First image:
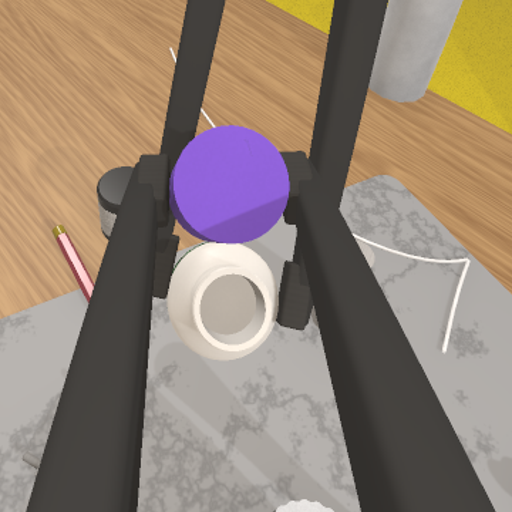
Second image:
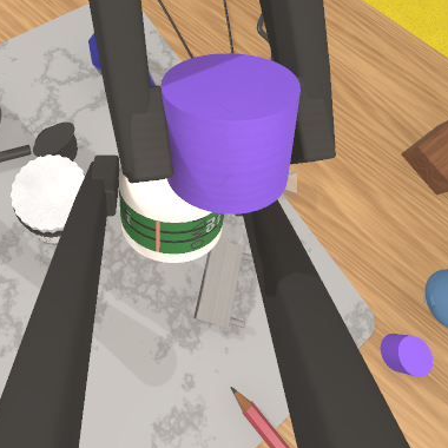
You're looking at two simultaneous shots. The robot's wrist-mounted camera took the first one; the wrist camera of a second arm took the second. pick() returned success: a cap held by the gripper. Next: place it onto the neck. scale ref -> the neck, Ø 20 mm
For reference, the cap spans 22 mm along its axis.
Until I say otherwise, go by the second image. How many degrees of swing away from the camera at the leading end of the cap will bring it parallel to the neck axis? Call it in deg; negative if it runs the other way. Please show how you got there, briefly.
Leading end at (225, 170)
20 mm back along its center line: (228, 90)
If it were straight, that would be at (234, 90)
The difference has a component of 0.4 px towards the camera
At about 2.59 px/mm, that's 0.4 / 2.59 = 0.2 mm
Its rear end leans asin(0.2 / 20) = 1° that way, so its leading end points away from the camera
Answer: -1
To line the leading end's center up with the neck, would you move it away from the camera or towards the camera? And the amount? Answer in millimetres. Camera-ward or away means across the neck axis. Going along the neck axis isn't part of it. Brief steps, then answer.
Leading end at (225, 170), neck at (175, 107)
Gap along the axis ≈ 0.9 mm
Pushed straight on, it lands at (225, 173)
Its miss has a component of 62.0 px towards the camera
Scale that way ≈ 2.41 px/mm
Offset = 62.0 / 2.41 = 25.7 mm
Answer: Away, 25.7 mm
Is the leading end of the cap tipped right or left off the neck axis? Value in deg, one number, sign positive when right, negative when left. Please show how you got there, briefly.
Leading end at (225, 170)
20 mm back along its center line: (228, 90)
If it were straight, that would be at (234, 90)
The difference has a component of 6.1 px left
At about 5.31 px/mm, that's 6.1 / 5.31 = 1.1 mm
Its rear end leans asin(1.1 / 20) = 3° that way, so its leading end points right
Answer: +3
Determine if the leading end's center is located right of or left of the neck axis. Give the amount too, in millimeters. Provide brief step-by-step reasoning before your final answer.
Leading end at (225, 170), neck at (175, 107)
Gap along the axis ≈ 0.9 mm
Pushed straight on, it lands at (225, 173)
Its miss has a component of 53.6 px right
Scale that way ≈ 4.13 px/mm
Offset = 53.6 / 4.13 = 13.0 mm
Answer: Right, 13.0 mm
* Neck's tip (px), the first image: (232, 308)
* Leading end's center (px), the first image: (217, 191)
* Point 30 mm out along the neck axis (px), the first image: (251, 327)
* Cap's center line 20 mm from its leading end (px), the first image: (230, 183)
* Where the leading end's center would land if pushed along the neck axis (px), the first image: (217, 191)
